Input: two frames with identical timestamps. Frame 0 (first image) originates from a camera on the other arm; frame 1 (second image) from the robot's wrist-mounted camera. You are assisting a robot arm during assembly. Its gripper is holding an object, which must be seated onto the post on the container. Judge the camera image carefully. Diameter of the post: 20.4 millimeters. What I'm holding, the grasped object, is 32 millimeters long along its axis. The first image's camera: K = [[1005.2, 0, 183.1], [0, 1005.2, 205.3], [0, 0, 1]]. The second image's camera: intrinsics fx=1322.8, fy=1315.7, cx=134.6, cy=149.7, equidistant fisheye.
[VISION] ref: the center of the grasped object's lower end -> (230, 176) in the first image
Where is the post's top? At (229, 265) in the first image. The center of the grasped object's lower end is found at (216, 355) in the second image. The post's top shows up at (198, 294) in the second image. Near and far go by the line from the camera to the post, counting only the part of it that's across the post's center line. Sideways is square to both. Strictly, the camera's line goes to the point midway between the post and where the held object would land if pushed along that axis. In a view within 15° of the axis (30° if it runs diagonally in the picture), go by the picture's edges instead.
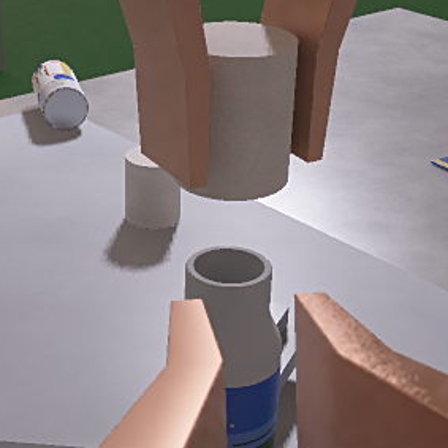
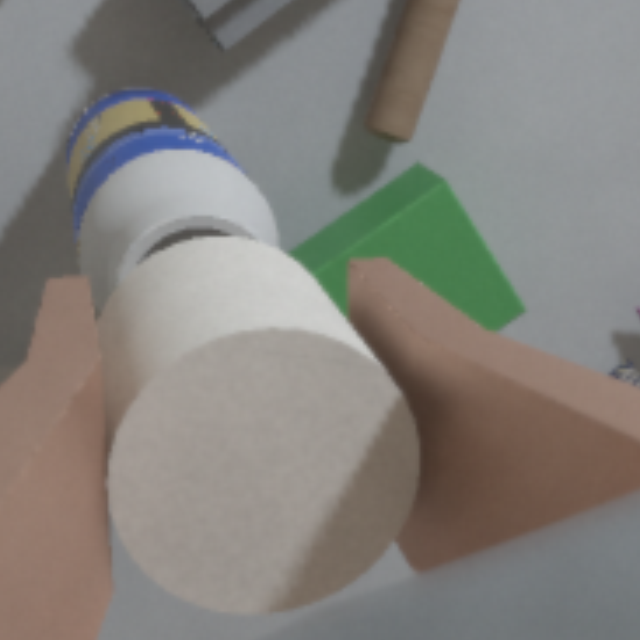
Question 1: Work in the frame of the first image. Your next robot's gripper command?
Move the object 0.7 mm to the right. Then push it straight on.

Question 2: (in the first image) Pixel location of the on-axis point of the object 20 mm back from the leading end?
(234, 91)

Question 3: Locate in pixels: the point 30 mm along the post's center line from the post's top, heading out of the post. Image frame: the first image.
(234, 146)

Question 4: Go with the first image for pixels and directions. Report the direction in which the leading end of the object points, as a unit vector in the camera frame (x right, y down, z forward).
[-0.02, 0.90, 0.44]

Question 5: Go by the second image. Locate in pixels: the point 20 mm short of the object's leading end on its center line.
(245, 425)

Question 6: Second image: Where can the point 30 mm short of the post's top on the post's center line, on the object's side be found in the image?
(234, 376)

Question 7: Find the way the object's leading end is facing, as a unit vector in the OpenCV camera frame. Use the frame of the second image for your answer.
[-0.07, -0.17, 0.98]

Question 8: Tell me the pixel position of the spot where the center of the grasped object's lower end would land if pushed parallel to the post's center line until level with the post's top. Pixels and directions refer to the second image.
(191, 295)

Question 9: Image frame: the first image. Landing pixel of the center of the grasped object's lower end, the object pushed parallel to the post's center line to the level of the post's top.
(226, 266)

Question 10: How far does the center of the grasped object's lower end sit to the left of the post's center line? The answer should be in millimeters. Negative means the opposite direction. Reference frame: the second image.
0.8

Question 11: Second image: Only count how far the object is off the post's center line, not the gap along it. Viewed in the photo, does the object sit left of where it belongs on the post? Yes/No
Yes
